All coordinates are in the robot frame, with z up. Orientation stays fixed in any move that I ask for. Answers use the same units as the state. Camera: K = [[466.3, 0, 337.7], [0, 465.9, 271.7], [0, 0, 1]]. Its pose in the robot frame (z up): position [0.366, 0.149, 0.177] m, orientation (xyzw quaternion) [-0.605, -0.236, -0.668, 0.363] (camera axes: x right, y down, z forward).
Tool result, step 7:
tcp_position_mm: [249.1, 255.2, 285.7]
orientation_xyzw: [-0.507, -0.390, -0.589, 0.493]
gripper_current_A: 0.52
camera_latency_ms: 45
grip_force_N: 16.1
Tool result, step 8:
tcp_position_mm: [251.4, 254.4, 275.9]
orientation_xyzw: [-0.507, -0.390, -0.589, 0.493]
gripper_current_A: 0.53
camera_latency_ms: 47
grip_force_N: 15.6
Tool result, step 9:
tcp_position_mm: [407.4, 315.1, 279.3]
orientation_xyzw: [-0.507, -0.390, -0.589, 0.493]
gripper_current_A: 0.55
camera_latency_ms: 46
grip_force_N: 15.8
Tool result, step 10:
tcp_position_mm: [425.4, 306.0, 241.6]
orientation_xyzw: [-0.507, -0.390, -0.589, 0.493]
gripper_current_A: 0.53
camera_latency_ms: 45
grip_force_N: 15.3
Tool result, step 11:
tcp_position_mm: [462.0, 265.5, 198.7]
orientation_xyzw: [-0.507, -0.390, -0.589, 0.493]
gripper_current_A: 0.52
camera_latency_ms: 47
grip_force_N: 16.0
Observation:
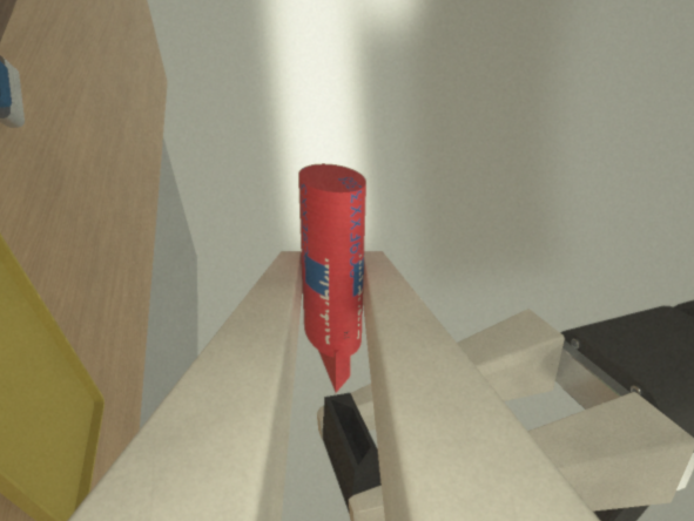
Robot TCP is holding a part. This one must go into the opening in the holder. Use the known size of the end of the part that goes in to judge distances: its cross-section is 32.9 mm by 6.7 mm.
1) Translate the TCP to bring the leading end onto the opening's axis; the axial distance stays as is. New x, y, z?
[462.1, 262.3, 207.0]

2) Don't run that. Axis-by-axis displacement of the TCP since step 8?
[210.6, 11.1, -77.2]

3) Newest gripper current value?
0.52 A
